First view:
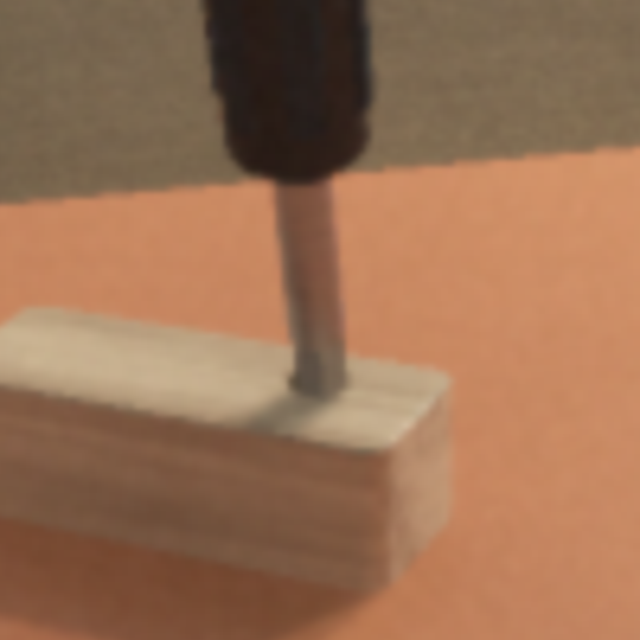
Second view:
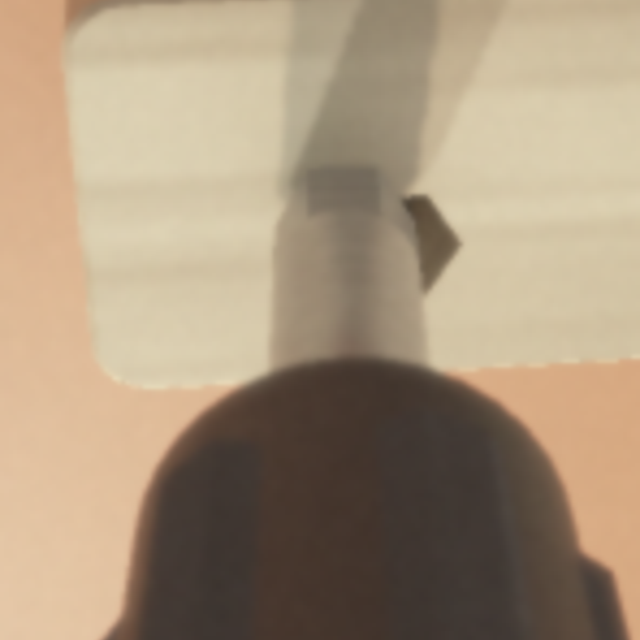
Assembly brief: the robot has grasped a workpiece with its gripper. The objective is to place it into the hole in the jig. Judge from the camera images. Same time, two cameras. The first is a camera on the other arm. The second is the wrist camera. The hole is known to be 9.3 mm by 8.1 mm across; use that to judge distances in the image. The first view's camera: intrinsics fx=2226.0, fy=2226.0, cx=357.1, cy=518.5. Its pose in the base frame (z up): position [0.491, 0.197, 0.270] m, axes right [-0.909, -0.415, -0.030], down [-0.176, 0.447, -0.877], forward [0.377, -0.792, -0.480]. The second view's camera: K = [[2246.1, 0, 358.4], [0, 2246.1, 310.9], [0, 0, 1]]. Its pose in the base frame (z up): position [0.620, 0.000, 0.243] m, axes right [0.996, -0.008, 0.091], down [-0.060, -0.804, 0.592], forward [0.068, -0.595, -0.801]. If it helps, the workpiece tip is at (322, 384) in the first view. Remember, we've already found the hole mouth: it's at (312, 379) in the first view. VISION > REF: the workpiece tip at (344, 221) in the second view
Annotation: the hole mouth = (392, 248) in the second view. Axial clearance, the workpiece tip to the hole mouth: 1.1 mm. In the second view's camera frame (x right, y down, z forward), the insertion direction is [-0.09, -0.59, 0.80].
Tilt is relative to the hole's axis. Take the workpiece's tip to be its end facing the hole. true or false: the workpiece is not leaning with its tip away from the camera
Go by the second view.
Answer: false
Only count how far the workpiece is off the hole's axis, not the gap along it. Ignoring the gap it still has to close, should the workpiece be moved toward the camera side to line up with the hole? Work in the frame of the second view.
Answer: No
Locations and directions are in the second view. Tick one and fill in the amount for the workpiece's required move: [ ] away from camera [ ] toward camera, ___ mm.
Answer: Away from camera, 3 mm
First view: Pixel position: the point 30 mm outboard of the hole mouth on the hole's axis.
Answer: (304, 197)
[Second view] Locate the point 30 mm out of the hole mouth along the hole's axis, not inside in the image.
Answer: (448, 560)
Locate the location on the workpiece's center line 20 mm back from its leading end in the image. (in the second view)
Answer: (348, 345)
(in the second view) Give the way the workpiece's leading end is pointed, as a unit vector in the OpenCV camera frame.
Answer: [-0.02, -0.38, 0.92]
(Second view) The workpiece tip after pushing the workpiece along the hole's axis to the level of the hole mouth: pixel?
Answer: (343, 211)
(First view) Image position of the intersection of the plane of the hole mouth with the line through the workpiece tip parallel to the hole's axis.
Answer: (322, 391)
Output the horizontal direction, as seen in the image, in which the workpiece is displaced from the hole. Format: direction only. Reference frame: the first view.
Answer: right
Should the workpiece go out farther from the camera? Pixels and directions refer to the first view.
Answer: Yes
